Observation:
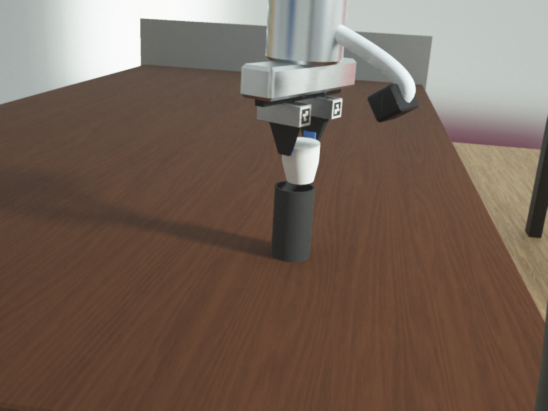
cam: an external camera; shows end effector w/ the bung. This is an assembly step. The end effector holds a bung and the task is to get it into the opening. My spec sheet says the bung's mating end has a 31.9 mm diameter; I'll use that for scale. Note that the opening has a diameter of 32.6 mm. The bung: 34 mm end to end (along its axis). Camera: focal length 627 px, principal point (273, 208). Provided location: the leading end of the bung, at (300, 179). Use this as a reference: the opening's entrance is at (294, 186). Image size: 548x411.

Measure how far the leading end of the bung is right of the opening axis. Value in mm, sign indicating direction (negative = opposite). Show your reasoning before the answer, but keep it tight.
Bottom at (300, 179), opening at (294, 186)
Gap along the axis ≈ 7.7 mm
Pushed straight in, it lands at (299, 187)
Its miss has a component of 4.7 px right
Scale that way ≈ 1.11 px/mm
Offset = 4.7 / 1.11 = 4.2 mm
So: 4.2
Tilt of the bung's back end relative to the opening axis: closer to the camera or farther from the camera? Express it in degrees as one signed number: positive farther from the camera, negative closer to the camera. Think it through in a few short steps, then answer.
If it were straight, the bung would be seen about 74° from end-on
It's seen about 69° from end-on
Its back end leans 74 - 69 = 5° closer to the camera, so its bottom points farther from the camera
So: -5
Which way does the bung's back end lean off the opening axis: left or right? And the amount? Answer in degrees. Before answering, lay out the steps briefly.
Bottom at (300, 179)
30 mm back along its center line: (300, 147)
If it were straight, that would be at (302, 146)
The difference has a component of 1.8 px left
At about 1.15 px/mm, that's 1.8 / 1.15 = 1.6 mm
Its back end leans asin(1.6 / 30) = 3° that way, so its bottom points right
So: left, 3°
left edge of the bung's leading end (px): (286, 179)
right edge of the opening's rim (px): (312, 187)
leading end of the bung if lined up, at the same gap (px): (295, 178)
